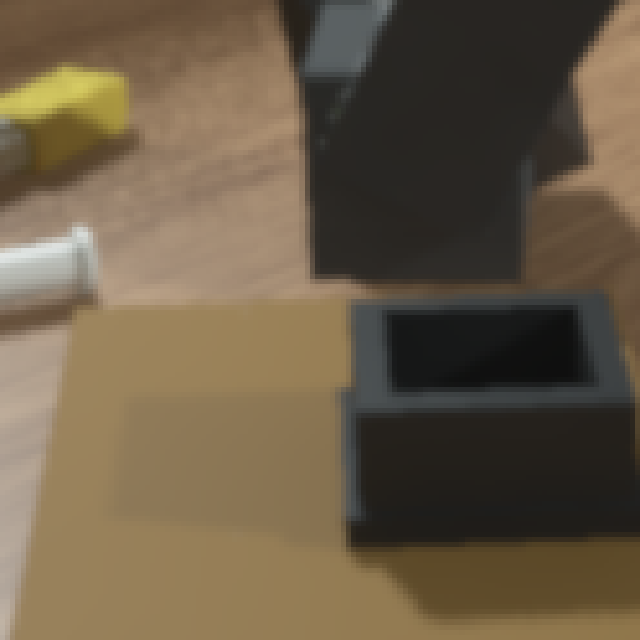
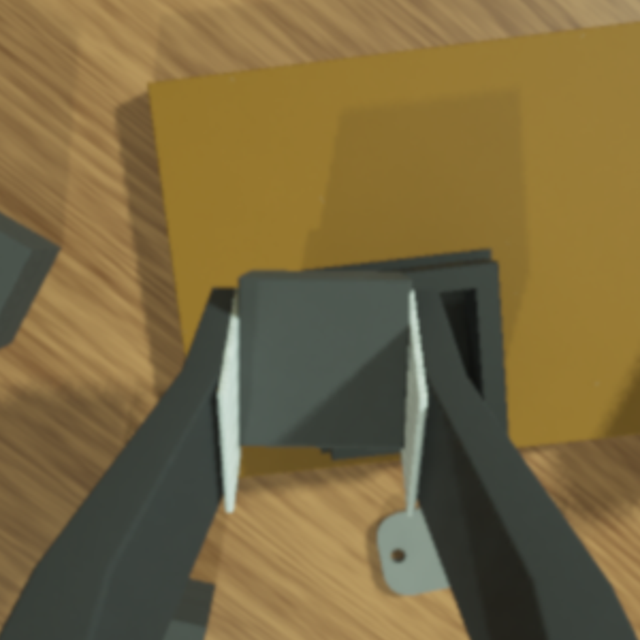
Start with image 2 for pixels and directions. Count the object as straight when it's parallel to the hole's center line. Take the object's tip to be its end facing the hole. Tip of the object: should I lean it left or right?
Left.
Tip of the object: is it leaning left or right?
Right.
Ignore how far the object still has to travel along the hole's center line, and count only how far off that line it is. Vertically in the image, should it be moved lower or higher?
Lower
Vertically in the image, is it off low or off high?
High
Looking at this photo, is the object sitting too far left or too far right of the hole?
It's sitting too far left.
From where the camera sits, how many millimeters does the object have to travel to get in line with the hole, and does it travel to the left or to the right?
20.5 mm, to the right
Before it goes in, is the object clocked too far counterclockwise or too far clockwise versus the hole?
clockwise
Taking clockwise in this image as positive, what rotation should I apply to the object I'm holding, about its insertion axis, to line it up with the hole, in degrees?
-7°
